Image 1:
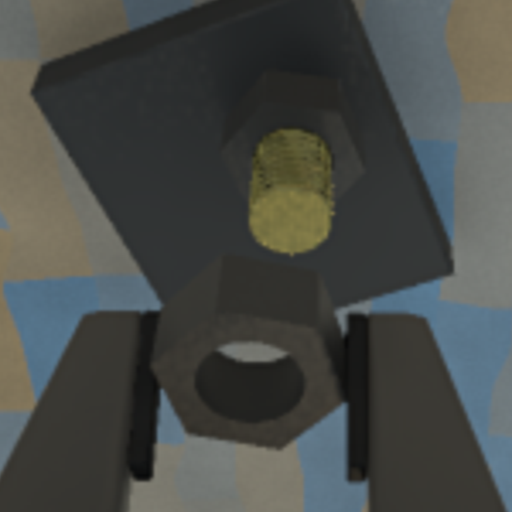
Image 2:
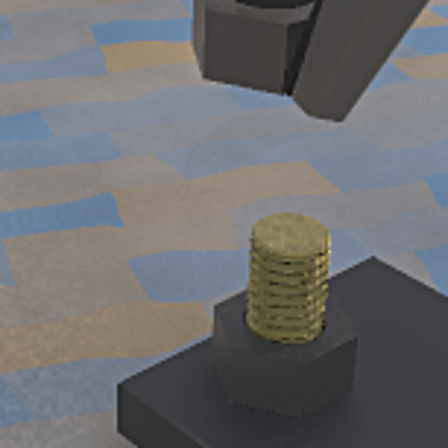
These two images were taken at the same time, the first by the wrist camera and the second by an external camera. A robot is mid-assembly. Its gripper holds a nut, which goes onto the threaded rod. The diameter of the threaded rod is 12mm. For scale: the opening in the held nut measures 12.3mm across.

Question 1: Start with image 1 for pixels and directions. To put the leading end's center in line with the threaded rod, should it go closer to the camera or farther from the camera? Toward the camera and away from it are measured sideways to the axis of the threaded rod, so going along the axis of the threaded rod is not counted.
farther
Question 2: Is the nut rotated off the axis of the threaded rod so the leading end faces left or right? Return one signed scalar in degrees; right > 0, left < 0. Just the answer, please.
0.0
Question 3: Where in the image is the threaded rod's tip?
(289, 222)
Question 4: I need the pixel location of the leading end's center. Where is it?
(254, 323)
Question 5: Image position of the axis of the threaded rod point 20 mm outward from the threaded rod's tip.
(285, 313)
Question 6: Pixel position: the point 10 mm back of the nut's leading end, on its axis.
(250, 382)
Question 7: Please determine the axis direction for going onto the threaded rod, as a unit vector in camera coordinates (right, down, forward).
[0.01, -0.64, 0.77]
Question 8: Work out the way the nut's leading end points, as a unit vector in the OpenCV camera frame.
[0.01, -0.64, 0.77]
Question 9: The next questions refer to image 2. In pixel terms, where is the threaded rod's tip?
(290, 231)
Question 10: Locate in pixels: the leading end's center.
(267, 60)
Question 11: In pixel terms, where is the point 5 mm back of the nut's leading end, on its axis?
(269, 27)
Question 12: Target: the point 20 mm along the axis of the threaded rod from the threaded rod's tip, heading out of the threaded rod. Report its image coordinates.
(299, 110)
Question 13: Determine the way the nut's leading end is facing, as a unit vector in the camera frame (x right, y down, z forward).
[0.00, 0.91, 0.42]
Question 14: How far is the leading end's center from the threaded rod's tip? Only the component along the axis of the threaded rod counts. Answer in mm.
30.1 mm
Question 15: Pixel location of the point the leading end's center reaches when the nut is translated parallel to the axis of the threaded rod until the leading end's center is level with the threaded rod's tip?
(256, 249)
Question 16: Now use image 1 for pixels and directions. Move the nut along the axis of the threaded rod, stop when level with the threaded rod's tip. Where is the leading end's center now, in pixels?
(266, 181)
